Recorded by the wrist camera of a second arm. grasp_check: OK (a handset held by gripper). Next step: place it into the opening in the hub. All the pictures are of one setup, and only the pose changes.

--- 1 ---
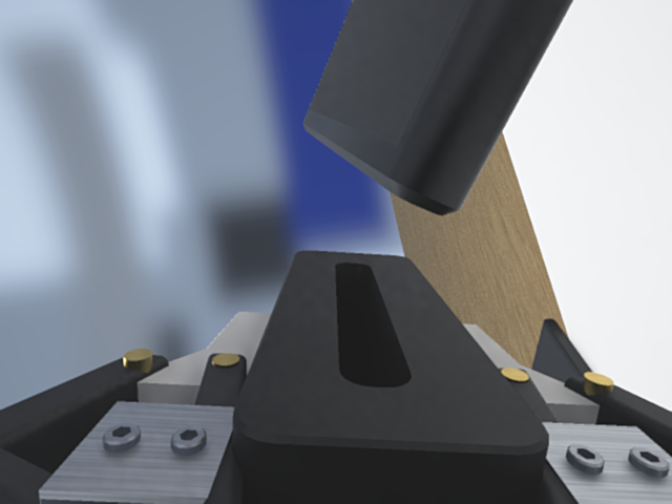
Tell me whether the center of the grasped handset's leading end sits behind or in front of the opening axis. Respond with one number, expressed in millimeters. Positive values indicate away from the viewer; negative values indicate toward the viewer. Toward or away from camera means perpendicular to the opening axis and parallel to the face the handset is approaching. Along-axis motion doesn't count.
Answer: -8.6

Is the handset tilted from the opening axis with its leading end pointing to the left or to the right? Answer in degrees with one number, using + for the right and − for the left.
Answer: -21
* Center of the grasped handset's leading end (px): [349, 158]
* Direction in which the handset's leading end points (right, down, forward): [-0.41, 0.87, 0.26]

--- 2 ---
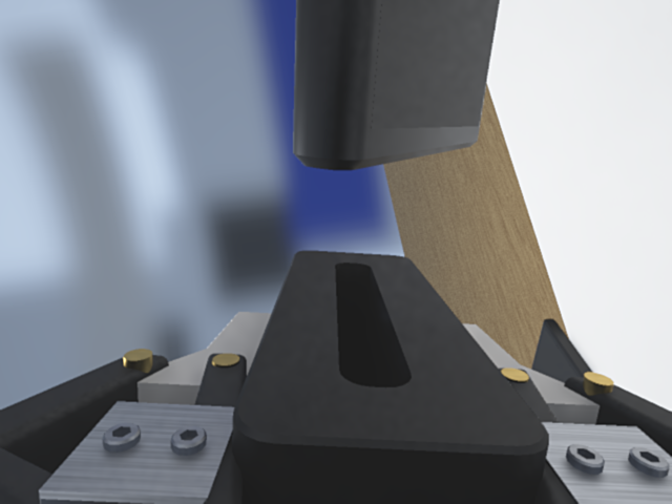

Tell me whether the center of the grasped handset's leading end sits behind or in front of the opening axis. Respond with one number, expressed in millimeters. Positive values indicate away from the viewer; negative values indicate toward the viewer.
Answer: -5.3

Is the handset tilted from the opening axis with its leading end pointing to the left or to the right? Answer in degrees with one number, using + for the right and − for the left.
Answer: -1
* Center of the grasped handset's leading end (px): [413, 152]
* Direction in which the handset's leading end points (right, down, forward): [-0.06, 0.94, 0.32]

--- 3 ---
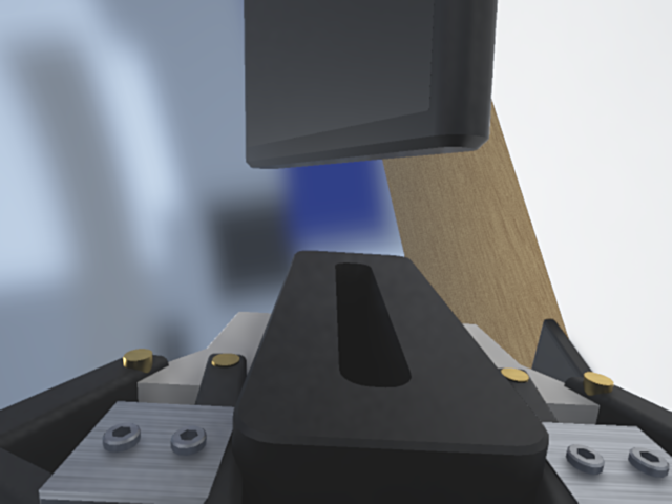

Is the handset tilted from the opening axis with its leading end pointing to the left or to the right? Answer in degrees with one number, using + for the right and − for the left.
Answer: +3
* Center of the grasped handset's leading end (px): [331, 161]
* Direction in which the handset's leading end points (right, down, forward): [-0.02, 0.99, 0.13]

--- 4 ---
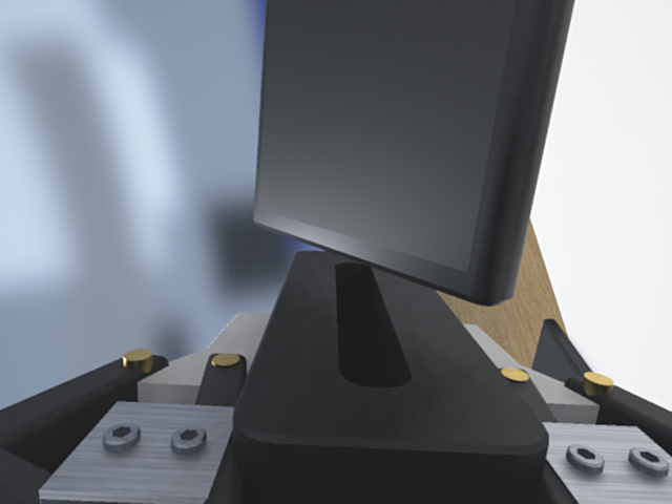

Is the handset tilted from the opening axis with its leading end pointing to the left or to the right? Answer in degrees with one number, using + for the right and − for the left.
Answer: -2
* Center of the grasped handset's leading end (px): [351, 254]
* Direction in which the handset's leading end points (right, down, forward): [-0.10, 0.97, 0.22]

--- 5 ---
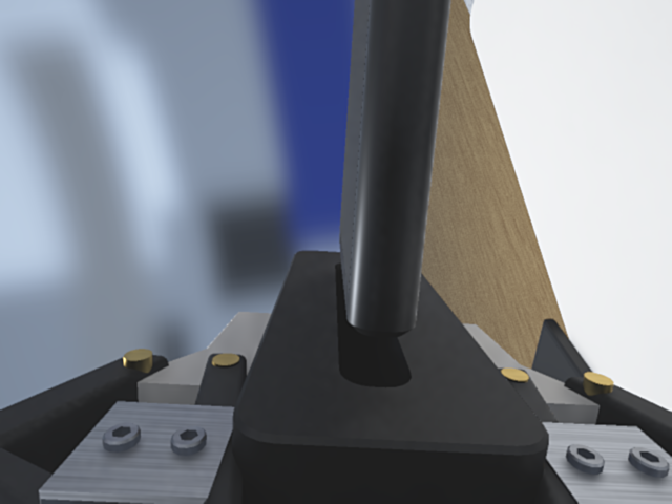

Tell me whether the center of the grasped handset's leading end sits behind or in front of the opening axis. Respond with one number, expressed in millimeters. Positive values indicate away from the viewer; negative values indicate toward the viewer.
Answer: +0.3

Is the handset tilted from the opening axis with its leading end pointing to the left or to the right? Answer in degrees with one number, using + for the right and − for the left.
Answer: 0
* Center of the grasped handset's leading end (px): [363, 273]
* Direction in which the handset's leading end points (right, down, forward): [-0.06, 0.98, 0.21]
